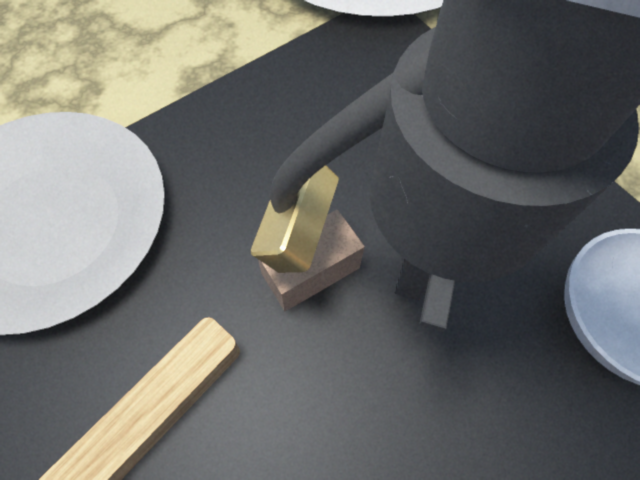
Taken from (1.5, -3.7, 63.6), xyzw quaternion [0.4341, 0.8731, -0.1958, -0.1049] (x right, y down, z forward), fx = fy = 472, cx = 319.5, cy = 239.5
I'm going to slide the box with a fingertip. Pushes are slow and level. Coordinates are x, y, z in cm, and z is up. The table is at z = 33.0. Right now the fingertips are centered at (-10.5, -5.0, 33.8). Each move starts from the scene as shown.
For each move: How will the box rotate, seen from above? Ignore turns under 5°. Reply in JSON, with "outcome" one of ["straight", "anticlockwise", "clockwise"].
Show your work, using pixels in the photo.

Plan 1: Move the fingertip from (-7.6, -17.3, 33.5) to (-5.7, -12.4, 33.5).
Center of mass: (310, 261)
Path: (239, 226) to (275, 285)
Looking along the push, its line passes 2.7 cm right of the center of mass.
Pushing on the right turns it counterclockwise.
Answer: {"outcome": "anticlockwise"}

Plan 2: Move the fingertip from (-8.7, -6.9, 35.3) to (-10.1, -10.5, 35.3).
Center of mass: (310, 261)
Path: (371, 290) to (338, 242)
Looking along the push, its line passes 2.1 cm right of the center of mass.
Pushing on the right turns it counterclockwise.
Answer: {"outcome": "anticlockwise"}
